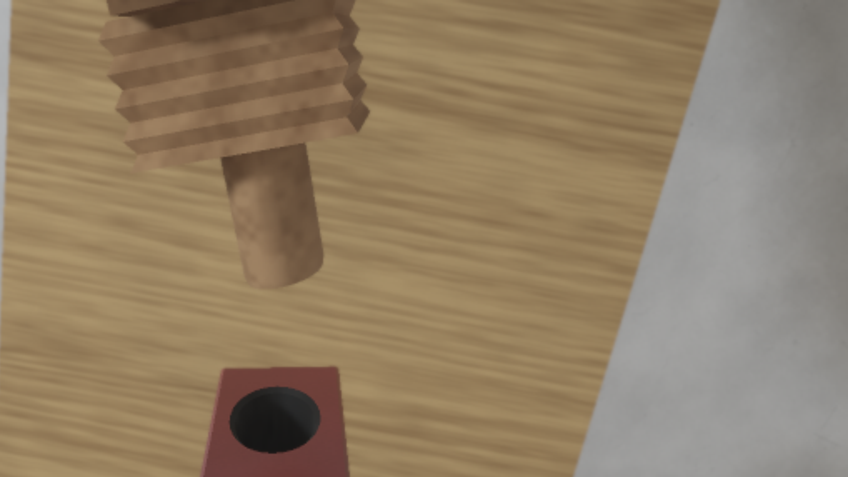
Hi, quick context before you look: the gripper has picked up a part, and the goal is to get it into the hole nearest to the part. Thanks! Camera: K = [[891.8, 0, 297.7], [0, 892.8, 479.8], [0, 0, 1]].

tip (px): (285, 270)
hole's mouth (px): (275, 417)
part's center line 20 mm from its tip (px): (265, 157)
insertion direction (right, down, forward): [0.02, 0.87, 0.49]
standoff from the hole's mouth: 25.7 mm
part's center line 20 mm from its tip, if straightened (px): (283, 157)
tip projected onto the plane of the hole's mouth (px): (288, 398)
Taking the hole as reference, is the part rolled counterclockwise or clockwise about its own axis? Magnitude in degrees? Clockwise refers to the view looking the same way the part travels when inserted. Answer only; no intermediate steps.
7° clockwise
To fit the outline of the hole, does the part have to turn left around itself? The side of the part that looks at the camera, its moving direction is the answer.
no
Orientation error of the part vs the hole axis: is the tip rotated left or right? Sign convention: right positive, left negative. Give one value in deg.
9
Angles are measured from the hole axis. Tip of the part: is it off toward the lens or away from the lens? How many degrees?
Toward the lens, 4°
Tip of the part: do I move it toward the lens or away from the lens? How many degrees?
Away from the lens, 4°
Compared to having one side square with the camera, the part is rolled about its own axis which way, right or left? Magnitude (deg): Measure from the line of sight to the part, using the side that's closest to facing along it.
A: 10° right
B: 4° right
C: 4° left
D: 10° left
D
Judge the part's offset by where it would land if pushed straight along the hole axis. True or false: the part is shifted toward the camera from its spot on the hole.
False
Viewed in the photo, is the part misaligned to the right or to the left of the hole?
Right
